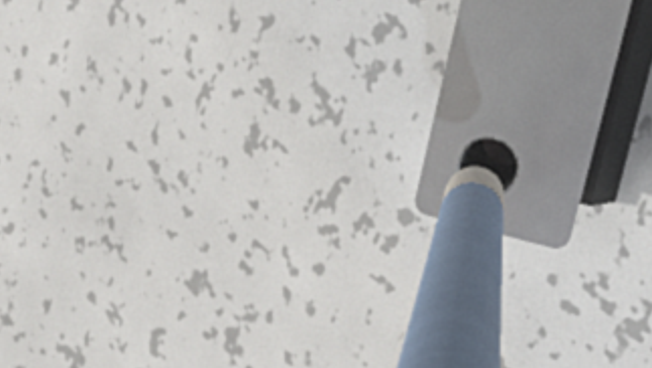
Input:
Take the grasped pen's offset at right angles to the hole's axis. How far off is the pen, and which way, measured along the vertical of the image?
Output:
1.0 mm toward the bottom
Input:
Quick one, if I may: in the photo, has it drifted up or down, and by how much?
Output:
Down, 1.0 mm
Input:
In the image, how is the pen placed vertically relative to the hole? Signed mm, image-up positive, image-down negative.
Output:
-1.0 mm
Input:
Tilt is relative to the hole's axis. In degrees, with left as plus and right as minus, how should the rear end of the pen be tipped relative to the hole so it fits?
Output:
+5.8°
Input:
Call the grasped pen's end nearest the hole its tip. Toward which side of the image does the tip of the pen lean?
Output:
Left
